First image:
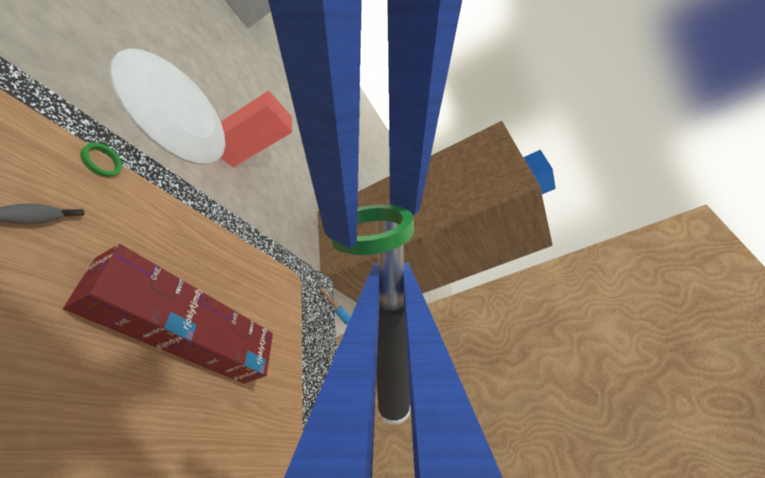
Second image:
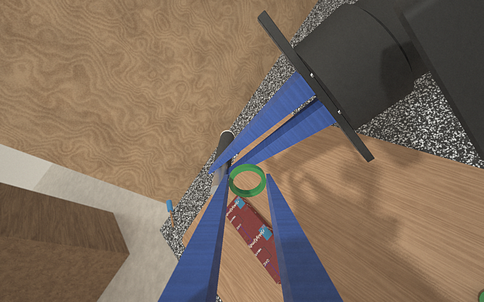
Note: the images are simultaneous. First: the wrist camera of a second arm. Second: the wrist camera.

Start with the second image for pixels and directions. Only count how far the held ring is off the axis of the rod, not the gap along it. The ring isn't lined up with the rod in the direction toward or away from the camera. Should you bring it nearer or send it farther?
Farther

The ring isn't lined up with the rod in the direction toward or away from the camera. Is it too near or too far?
Too near

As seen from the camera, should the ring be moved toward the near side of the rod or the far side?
far

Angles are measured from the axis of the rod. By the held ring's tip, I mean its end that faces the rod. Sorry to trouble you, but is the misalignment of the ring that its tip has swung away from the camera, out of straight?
No

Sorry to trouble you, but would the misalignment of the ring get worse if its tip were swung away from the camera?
No

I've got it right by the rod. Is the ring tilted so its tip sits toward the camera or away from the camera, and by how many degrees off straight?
Tip toward the camera, 4°

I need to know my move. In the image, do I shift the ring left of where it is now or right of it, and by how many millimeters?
Left of it, 22 mm

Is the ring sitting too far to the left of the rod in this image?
No

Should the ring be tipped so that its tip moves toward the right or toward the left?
Its tip should move toward the right.
